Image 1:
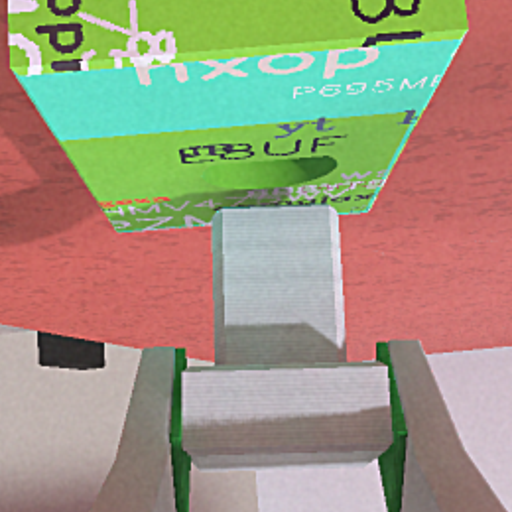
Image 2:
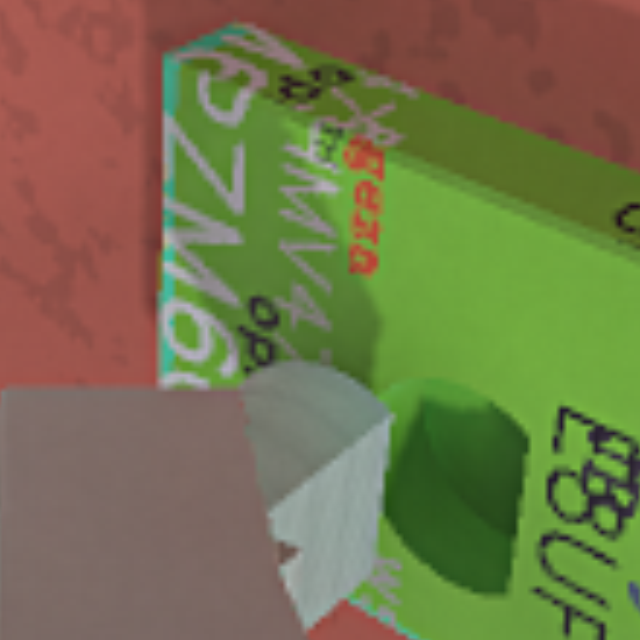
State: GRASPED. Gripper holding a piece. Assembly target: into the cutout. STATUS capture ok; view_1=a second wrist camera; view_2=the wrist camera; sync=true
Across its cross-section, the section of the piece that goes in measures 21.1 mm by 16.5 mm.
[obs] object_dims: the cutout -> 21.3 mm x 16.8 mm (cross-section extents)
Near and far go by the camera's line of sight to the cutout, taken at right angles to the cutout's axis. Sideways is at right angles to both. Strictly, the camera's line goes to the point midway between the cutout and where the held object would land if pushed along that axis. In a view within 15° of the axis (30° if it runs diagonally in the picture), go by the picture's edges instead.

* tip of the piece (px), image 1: x=274, y=216
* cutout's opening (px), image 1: x=269, y=171
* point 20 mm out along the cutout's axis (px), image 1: x=281, y=297
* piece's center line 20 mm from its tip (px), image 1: x=279, y=334
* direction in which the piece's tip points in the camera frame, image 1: [-0.02, -0.95, 0.30]
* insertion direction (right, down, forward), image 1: [-0.08, -0.98, 0.18]
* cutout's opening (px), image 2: x=459, y=488
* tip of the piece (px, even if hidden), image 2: x=327, y=466
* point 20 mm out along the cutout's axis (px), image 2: x=309, y=596
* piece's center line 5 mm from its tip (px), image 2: x=295, y=491
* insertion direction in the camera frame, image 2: [0.74, -0.40, 0.54]
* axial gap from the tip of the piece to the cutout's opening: 5 mm
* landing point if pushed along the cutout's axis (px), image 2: x=362, y=443
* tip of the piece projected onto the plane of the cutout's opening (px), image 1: x=272, y=187

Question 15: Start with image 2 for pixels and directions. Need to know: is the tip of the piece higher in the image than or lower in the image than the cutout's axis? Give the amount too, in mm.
8 mm higher

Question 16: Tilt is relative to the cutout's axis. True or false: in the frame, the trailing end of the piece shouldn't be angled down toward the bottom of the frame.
True

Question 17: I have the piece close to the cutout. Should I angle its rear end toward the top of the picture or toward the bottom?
Top

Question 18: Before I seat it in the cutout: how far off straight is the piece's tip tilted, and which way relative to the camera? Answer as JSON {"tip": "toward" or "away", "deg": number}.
{"tip": "away", "deg": 6}

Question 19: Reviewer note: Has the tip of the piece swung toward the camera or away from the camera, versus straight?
The tip has swung 6° away from the camera.

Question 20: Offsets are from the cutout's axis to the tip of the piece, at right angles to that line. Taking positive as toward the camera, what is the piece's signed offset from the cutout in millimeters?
-7 mm

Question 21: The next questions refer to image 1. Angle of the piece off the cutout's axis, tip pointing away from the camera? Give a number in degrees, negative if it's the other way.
7

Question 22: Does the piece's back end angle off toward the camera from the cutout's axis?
yes
